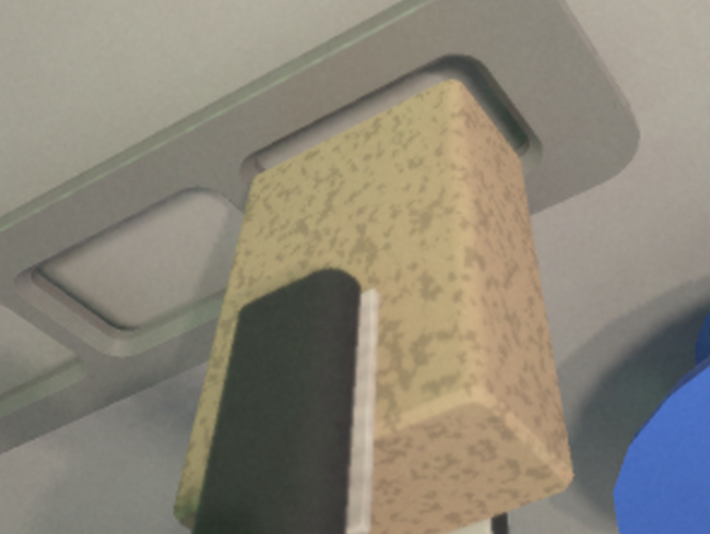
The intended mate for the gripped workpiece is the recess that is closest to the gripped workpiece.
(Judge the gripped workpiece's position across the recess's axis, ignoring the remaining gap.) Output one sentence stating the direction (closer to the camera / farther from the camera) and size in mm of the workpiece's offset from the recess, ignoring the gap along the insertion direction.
The workpiece is 0.8 mm closer to the camera.

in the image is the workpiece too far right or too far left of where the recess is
too far left

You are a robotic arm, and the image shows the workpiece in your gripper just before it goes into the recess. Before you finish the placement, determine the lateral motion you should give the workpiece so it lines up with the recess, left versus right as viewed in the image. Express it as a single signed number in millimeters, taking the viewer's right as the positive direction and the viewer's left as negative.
+0.9 mm

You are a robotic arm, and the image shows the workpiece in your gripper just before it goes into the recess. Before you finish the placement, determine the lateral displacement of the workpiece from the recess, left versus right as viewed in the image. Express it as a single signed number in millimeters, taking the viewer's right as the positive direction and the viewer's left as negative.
-0.9 mm
